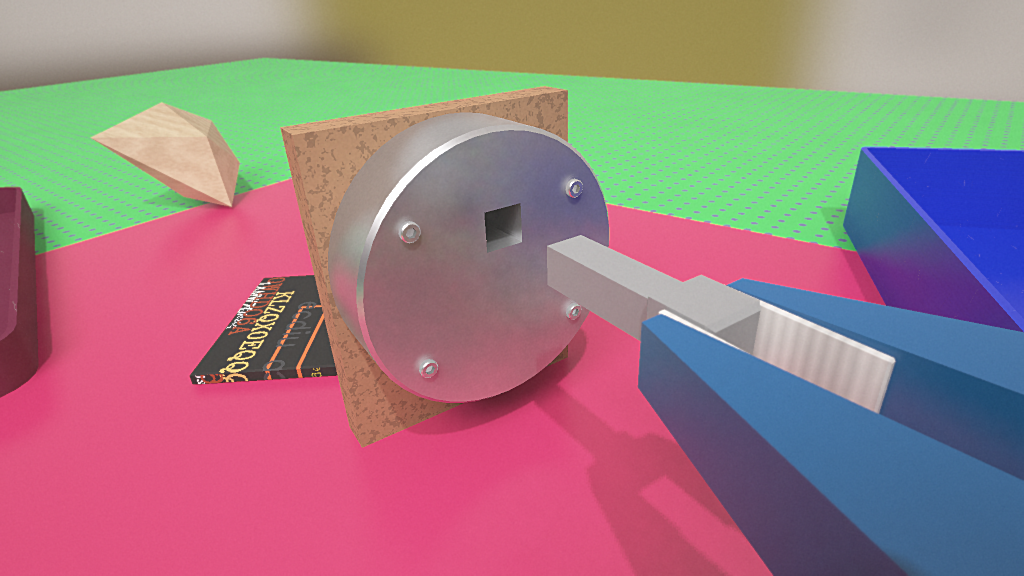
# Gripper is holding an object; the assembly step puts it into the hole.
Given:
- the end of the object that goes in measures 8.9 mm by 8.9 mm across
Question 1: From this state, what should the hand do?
It's lined up and straight, so push it straight in.
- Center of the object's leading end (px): (563, 259)
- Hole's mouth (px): (503, 227)
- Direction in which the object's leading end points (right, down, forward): [-0.55, -0.37, 0.75]
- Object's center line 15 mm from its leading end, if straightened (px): (612, 285)
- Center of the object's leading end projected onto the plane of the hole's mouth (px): (505, 228)
